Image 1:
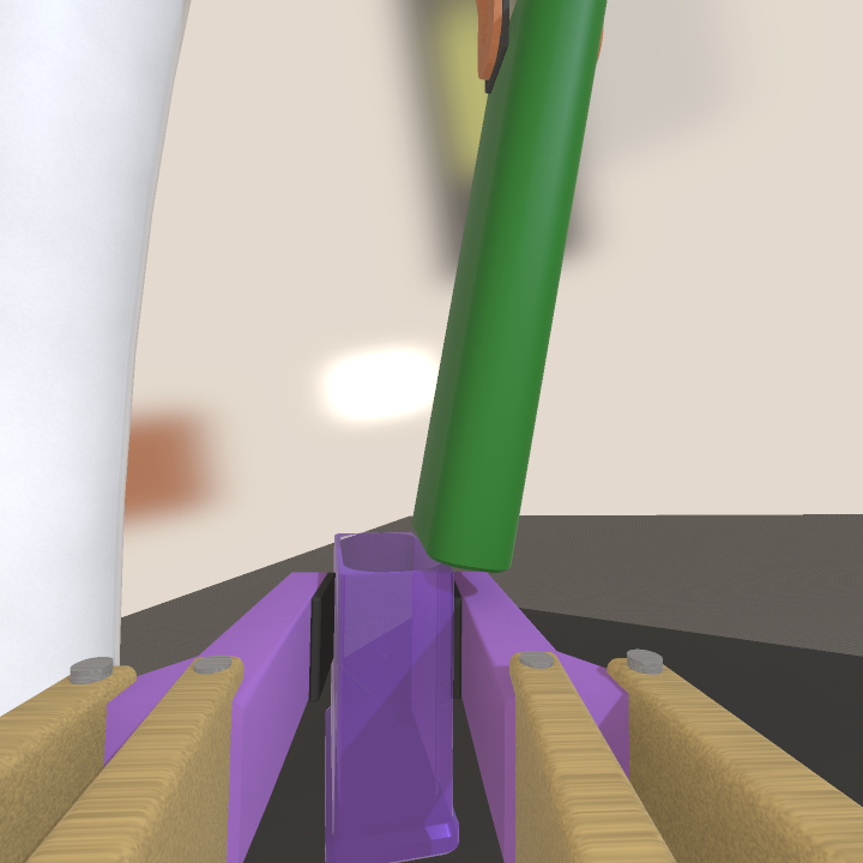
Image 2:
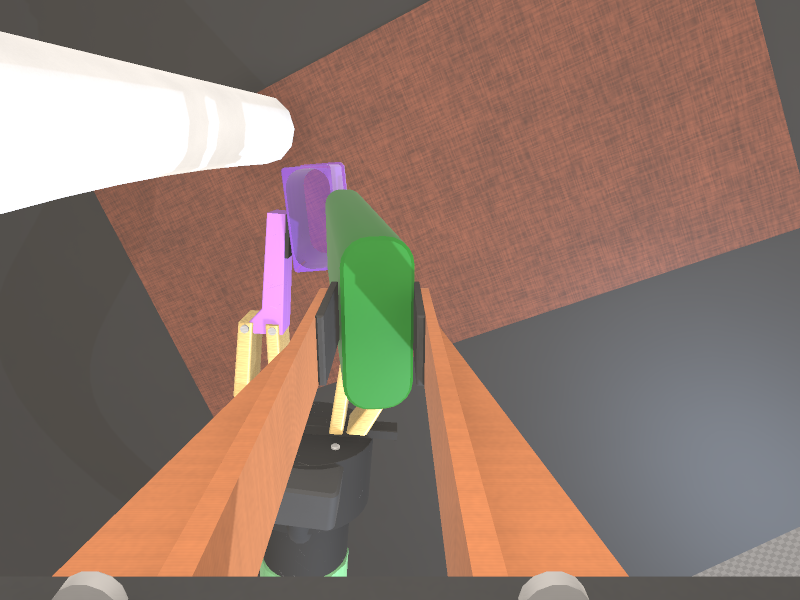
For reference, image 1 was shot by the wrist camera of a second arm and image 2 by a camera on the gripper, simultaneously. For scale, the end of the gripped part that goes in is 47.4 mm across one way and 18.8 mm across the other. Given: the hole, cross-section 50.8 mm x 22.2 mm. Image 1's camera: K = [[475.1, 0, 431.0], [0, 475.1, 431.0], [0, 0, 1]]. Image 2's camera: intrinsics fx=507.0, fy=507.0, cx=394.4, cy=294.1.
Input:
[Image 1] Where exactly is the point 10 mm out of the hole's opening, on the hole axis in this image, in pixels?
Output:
(384, 510)
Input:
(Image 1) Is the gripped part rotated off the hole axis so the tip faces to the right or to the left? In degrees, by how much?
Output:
9° left
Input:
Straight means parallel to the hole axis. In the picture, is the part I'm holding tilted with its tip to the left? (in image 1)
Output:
Yes
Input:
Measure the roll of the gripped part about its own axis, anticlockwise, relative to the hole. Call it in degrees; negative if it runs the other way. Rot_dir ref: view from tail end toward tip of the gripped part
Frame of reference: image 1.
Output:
-5
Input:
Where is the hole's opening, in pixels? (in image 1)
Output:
(383, 548)
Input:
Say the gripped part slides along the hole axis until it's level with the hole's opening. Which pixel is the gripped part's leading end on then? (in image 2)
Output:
(345, 236)
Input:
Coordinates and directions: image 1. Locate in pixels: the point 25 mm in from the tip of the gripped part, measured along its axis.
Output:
(470, 446)
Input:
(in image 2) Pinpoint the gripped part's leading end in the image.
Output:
(345, 236)
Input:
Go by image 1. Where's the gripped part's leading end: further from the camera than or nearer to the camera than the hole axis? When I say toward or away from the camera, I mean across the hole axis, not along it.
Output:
nearer
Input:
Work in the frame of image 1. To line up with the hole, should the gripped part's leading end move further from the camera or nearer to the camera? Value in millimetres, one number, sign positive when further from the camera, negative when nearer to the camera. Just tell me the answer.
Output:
6
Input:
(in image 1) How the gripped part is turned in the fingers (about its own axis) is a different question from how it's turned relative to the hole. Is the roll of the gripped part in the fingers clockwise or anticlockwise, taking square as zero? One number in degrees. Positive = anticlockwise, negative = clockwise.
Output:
0
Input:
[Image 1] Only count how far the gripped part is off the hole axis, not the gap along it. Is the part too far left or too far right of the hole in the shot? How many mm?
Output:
Right, 18 mm
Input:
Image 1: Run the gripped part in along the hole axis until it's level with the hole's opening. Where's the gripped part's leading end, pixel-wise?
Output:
(453, 553)
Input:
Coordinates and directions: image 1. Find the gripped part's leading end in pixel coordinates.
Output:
(453, 544)
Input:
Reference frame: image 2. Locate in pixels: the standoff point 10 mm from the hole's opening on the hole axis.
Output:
(308, 221)
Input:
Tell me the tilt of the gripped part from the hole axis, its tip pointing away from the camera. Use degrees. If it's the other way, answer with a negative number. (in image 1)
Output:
1
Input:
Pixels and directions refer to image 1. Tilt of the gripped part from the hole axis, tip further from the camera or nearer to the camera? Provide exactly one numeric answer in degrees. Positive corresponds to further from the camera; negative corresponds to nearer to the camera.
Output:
1
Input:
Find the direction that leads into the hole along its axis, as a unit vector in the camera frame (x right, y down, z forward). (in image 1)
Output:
[-0.01, 1.00, -0.05]
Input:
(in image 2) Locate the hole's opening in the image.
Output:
(311, 219)
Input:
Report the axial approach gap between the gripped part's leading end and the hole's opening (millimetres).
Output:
2
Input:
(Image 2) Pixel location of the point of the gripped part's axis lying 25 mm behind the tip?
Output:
(348, 246)
